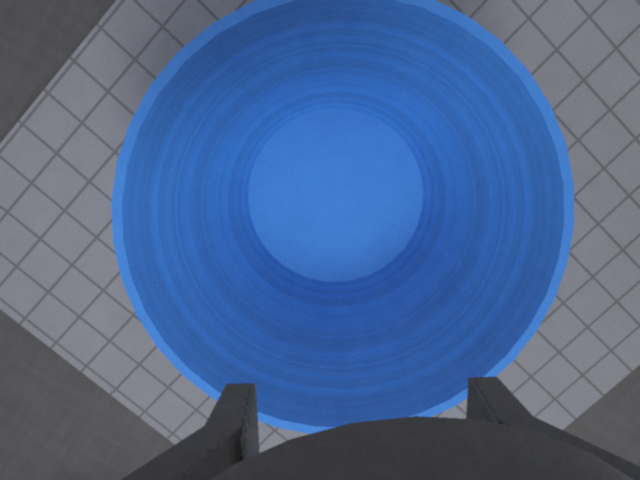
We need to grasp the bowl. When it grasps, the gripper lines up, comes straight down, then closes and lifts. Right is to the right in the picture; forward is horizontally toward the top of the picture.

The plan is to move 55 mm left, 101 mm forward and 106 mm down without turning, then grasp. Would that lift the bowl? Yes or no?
No

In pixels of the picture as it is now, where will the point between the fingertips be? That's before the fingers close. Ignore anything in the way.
(190, 8)

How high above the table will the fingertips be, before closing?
39 mm

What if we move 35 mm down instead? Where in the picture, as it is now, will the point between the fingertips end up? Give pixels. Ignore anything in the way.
(351, 347)

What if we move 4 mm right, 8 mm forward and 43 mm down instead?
(362, 311)

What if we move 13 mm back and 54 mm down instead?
(346, 357)
